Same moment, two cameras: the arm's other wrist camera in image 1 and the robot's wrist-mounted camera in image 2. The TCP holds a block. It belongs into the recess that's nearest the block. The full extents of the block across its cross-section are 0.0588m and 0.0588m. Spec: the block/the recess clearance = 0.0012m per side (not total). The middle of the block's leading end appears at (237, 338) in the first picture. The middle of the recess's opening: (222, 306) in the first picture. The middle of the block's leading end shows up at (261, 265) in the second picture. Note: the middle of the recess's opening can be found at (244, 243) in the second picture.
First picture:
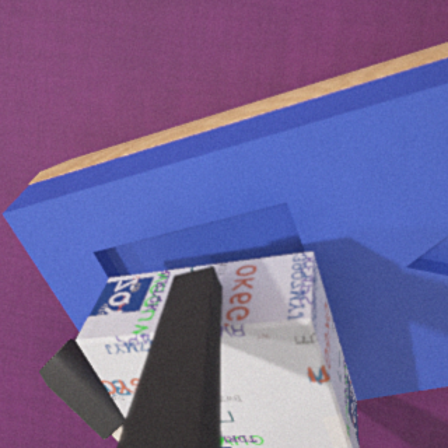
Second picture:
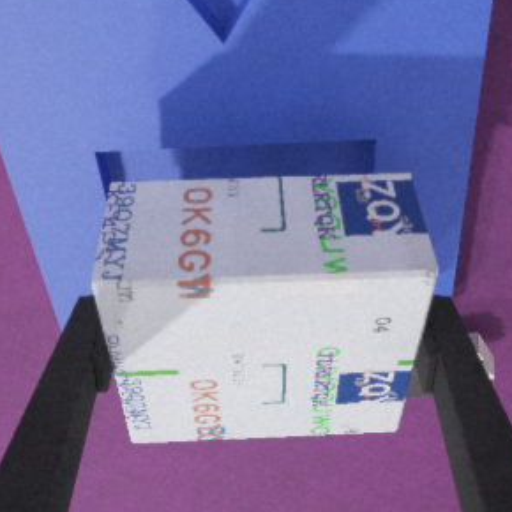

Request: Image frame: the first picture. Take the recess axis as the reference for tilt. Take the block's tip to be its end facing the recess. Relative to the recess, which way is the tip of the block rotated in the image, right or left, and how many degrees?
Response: Right, 3 degrees
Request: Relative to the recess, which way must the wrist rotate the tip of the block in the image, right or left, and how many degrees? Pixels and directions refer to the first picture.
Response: Left, 3 degrees
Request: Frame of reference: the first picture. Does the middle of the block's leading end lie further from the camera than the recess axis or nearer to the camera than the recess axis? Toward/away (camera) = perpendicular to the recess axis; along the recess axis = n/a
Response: Further
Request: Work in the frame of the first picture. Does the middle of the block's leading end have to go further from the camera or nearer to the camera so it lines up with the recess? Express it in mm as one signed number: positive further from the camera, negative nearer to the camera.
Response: -2
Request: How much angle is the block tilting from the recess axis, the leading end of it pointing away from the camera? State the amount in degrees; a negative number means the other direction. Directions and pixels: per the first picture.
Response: -4
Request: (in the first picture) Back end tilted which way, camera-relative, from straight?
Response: Away from the camera.
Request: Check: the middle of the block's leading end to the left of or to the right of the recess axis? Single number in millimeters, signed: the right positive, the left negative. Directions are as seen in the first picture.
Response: 6
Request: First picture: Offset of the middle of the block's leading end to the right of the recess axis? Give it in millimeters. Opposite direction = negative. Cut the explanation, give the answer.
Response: 6
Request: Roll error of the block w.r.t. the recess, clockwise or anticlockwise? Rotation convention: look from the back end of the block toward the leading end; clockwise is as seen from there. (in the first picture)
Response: Clockwise
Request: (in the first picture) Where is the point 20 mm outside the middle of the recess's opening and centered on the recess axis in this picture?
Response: (214, 358)
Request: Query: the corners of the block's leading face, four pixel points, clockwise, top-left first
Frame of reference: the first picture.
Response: (113, 278), (310, 252), (353, 396), (182, 403)
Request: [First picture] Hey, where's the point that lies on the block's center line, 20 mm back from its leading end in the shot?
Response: (225, 401)
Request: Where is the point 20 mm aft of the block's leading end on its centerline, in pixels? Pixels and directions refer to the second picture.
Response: (265, 354)
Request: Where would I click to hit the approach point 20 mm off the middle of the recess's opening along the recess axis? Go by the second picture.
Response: (242, 318)
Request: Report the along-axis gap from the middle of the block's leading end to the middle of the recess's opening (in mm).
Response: 10 mm
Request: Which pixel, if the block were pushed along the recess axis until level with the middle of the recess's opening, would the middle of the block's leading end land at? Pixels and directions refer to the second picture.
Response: (261, 229)
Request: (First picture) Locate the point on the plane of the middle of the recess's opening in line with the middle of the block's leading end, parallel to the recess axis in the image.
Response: (240, 313)
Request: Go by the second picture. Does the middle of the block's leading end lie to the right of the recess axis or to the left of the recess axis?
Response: Right
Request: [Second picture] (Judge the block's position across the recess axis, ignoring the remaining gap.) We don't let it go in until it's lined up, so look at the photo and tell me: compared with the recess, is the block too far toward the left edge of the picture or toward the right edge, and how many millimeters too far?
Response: Toward the right edge, 4 mm
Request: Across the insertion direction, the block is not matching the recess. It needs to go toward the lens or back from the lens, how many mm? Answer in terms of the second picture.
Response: Back from the lens, 5 mm.
